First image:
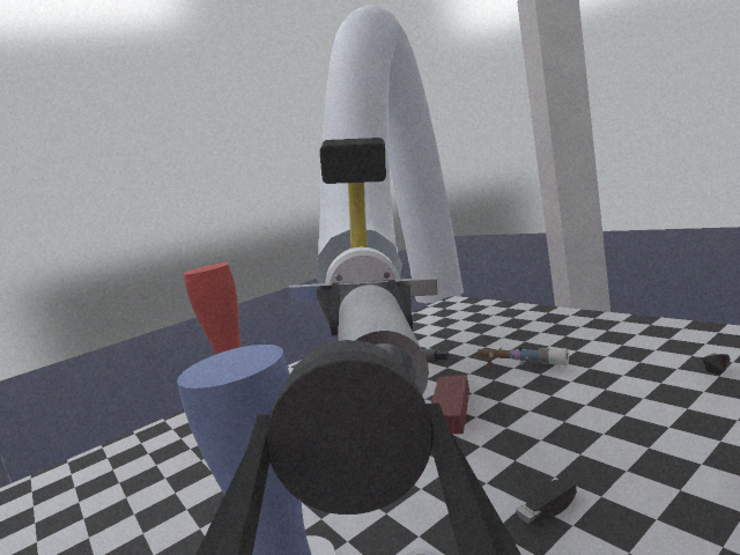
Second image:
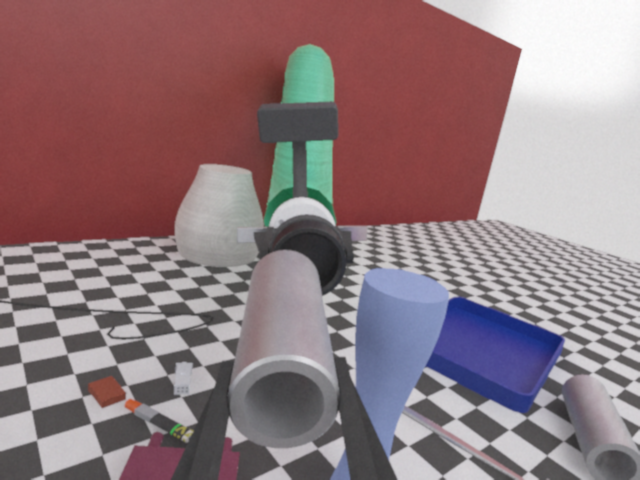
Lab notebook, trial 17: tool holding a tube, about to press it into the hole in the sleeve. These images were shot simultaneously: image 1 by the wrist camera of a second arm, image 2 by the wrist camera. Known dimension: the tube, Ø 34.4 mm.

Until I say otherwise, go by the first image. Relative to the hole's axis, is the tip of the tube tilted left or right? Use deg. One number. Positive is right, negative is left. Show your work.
Tip at (383, 375)
50 mm back along its center line: (374, 336)
If it were straight, that would be at (374, 336)
The difference has a component of 0.0 px right
At about 2.11 px/mm, that's 0.0 / 2.11 = 0.0 mm
Its tail end leans asin(0.0 / 50) = 0° that way
So: 0
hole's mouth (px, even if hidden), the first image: (349, 403)
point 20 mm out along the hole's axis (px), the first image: (348, 380)
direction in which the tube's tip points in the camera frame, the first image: [0.06, 0.17, -0.98]
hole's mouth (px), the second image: (308, 264)
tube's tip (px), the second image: (285, 282)
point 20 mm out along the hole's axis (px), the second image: (310, 278)
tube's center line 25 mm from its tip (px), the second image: (285, 304)
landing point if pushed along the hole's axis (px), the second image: (285, 265)
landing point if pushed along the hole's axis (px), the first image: (389, 401)
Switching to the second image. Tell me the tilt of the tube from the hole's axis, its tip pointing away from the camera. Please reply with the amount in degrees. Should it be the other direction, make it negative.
0
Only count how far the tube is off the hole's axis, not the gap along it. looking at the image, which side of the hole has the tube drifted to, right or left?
left
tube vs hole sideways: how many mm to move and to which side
13.1 mm, right
